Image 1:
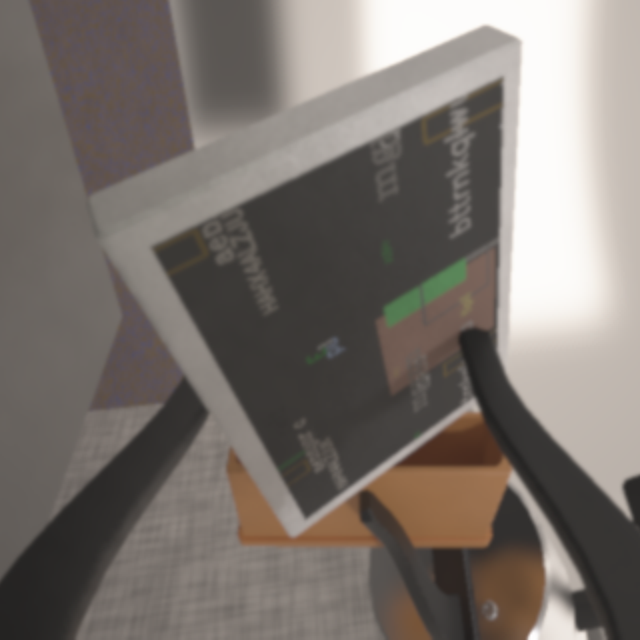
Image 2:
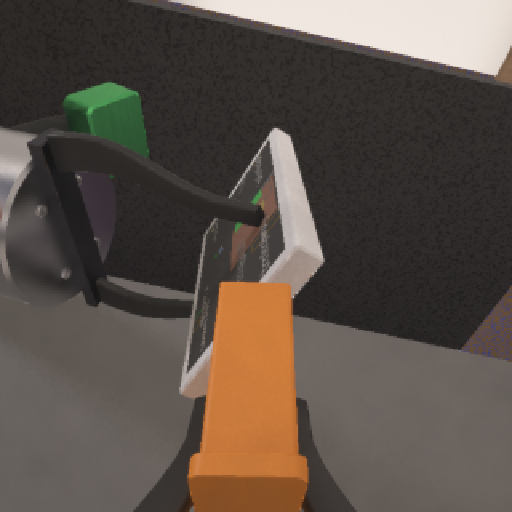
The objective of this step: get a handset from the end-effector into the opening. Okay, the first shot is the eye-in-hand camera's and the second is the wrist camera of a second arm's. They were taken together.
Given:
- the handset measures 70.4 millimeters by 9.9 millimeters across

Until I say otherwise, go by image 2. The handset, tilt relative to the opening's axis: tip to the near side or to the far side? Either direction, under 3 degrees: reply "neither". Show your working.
Tip at (244, 335)
50 mm back along its center line: (244, 249)
If it were straight, that would be at (250, 232)
The difference has a component of 16.0 px to the far side
At about 1.92 px/mm, that's 16.0 / 1.92 = 8.3 mm
Its back end leans asin(8.3 / 50) = 10° that way, so its tip points to the near side
Answer: near side
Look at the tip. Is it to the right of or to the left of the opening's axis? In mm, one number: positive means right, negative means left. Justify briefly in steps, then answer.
Tip at (244, 335), opening at (252, 369)
Gap along the axis ≈ 7.0 mm
Pushed straight in, it lands at (243, 354)
Its miss has a component of 10.1 px left
Scale that way ≈ 3.3 px/mm
Offset = 10.1 / 3.3 = 3.1 mm
Answer: -3.1
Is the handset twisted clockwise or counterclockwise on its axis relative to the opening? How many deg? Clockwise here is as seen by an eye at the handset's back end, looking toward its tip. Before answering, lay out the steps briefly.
Across its tip, its midline runs from (232, 330) to (255, 340)
Matched to the opening, that would run from (230, 335) to (257, 335)
So it's rolled about 31° counterclockwise
Answer: 31 degrees counterclockwise
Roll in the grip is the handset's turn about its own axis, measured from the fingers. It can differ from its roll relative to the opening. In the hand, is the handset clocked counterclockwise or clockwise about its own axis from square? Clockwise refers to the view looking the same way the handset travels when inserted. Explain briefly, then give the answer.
Across its tip, its midline runs from (232, 330) to (255, 340)
Square in the fingers, that would run from (230, 335) to (257, 335)
So it's rolled about 31° counterclockwise
Answer: counterclockwise
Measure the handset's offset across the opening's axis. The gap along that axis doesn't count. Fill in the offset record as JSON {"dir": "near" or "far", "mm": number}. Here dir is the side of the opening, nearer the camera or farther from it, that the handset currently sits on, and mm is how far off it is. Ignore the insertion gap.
{"dir": "near", "mm": 7.8}
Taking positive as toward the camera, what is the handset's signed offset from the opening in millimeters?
+7.8 mm
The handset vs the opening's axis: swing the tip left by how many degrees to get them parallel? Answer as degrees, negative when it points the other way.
+2
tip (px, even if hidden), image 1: (398, 438)
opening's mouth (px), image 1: (368, 440)
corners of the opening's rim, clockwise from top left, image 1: (241, 415), (494, 416), (505, 467), (232, 466)
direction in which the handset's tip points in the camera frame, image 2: [0.05, 0.57, -0.82]
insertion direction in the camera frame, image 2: [0.00, 0.70, -0.71]
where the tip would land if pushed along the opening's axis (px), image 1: (397, 451)
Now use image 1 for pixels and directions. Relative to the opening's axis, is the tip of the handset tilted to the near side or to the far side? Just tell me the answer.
far side
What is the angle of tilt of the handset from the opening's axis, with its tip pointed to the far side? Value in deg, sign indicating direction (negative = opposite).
+4
